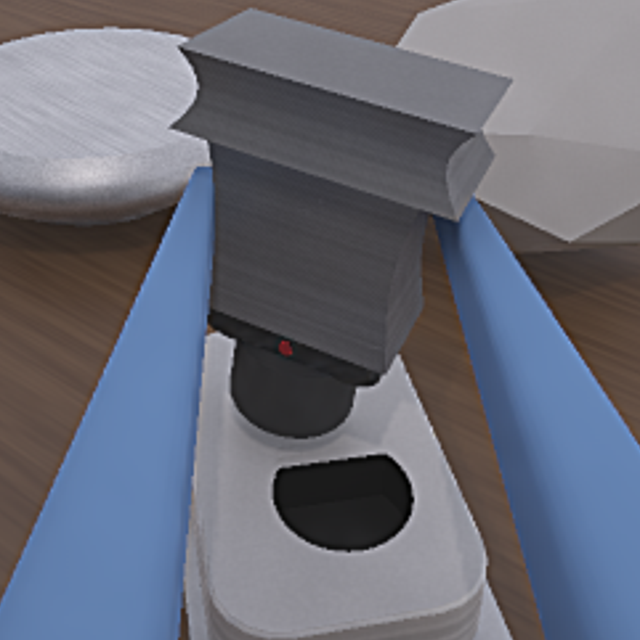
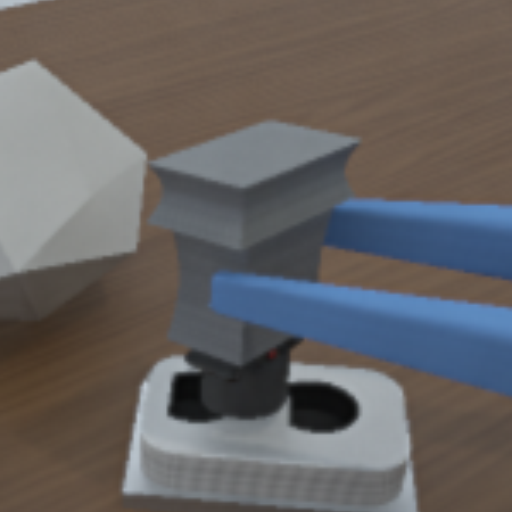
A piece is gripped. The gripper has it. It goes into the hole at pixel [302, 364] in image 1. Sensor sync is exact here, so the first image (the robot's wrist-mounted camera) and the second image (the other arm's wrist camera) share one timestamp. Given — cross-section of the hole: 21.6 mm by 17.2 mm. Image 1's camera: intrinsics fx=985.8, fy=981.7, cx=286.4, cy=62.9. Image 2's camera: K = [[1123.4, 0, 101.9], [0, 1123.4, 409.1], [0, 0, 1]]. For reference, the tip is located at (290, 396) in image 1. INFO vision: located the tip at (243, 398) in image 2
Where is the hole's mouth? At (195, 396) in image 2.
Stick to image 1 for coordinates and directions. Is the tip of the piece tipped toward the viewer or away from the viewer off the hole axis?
toward
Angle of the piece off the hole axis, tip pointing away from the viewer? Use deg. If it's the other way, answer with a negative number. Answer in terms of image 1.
-3
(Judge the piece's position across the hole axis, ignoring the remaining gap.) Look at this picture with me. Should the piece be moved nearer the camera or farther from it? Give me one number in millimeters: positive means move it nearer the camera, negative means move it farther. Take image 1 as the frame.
-12.2 mm
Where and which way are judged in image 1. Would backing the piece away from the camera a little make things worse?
No
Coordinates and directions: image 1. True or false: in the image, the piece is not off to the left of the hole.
False
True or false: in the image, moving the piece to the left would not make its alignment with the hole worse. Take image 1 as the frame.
False
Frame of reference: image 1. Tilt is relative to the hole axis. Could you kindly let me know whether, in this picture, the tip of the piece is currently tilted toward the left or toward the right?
The tip is tilted toward the left.
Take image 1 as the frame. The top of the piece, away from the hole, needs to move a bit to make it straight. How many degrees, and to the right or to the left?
7° to the left
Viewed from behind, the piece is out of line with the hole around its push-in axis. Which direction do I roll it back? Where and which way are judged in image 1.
Counterclockwise
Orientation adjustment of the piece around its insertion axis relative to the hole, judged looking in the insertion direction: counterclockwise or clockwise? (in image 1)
counterclockwise
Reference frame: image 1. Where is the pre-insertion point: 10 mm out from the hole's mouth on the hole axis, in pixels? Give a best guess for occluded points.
(304, 319)
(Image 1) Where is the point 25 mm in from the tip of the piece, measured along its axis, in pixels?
(313, 268)
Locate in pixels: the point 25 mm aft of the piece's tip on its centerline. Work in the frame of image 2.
(248, 302)
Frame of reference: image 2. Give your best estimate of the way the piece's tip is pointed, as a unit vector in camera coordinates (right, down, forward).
[0.01, 0.87, 0.49]
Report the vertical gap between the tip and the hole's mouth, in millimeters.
3.8 mm
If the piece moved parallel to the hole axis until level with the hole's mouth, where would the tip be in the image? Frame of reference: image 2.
(241, 411)
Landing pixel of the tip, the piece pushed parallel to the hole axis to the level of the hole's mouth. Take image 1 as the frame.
(289, 413)
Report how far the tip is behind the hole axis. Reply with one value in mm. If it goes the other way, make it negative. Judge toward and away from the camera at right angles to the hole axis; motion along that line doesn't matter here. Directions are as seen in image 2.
-4.8
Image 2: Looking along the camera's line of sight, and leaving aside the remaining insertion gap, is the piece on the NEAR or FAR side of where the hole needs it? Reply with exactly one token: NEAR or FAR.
NEAR
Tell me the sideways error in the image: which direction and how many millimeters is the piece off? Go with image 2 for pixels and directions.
Right, 11.4 mm
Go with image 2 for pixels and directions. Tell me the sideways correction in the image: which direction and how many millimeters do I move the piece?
Left, 11.4 mm
